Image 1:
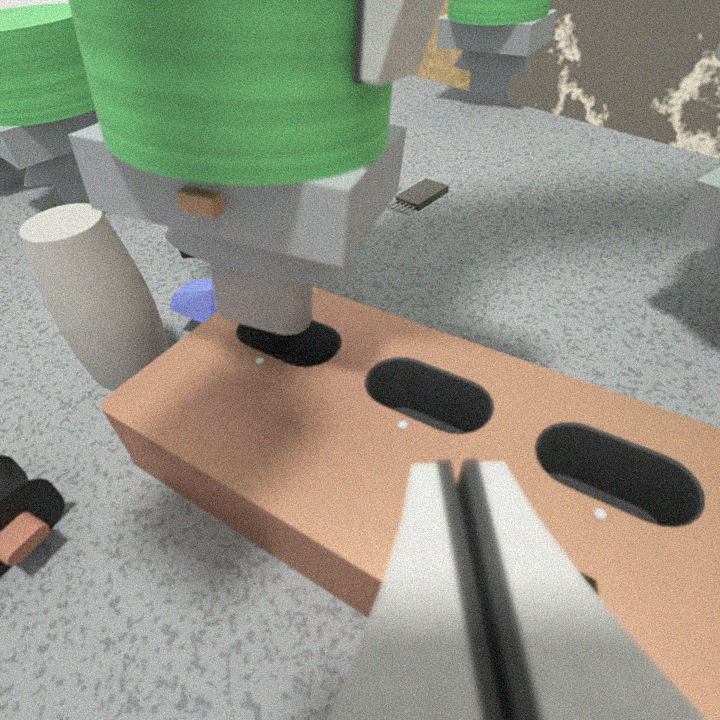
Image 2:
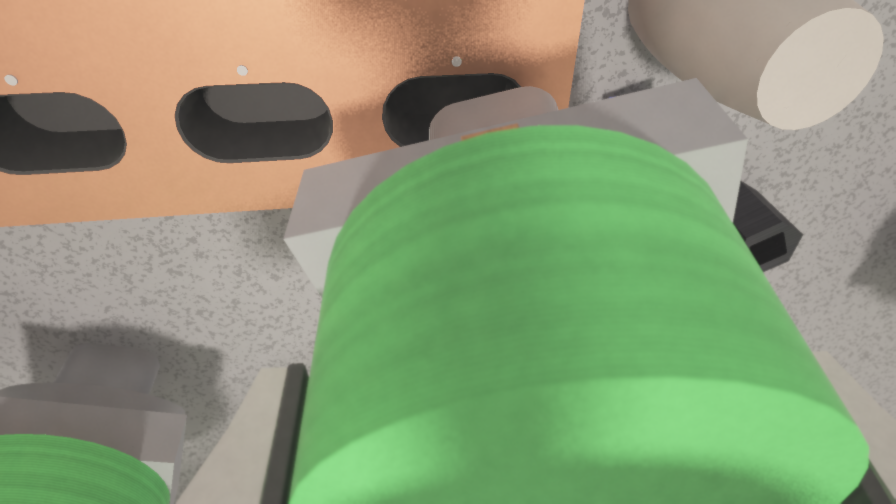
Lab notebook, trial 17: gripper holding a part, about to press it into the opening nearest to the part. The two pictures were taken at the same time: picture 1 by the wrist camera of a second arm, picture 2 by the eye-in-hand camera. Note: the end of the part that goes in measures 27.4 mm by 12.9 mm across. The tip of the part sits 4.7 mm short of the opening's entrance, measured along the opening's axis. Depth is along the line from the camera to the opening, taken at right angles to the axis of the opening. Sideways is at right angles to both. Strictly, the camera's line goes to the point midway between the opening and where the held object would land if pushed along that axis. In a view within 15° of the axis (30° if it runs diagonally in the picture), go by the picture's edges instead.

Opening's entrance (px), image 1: [287, 335]
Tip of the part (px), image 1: [264, 314]
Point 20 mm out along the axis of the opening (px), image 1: [275, 274]
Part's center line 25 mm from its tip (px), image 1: [258, 230]
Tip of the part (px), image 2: [492, 120]
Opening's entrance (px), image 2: [455, 114]
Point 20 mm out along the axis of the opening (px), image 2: [469, 159]
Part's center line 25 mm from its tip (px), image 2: [505, 195]
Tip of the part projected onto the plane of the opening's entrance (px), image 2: [488, 111]
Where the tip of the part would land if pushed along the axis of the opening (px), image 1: [267, 328]
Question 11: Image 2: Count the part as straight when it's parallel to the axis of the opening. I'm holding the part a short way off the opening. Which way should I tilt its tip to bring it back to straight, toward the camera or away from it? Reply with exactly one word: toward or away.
away
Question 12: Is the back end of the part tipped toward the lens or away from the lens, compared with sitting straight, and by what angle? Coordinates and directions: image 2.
Away from the lens, 4.3°
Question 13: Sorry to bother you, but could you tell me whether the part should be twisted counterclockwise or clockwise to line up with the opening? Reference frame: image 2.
Clockwise
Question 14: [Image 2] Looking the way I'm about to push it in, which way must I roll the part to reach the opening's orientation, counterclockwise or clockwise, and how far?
Clockwise, 14.4°.
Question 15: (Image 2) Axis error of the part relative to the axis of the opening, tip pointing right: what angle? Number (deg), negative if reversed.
+6.4
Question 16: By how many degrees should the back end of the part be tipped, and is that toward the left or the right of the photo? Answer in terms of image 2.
6.4°, toward the right.
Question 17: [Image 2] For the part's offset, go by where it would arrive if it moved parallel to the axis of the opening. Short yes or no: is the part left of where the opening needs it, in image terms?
No
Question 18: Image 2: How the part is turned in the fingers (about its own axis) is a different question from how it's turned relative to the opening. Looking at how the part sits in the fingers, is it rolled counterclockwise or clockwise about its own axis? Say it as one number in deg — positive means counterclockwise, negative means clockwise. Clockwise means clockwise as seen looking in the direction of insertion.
+14.2
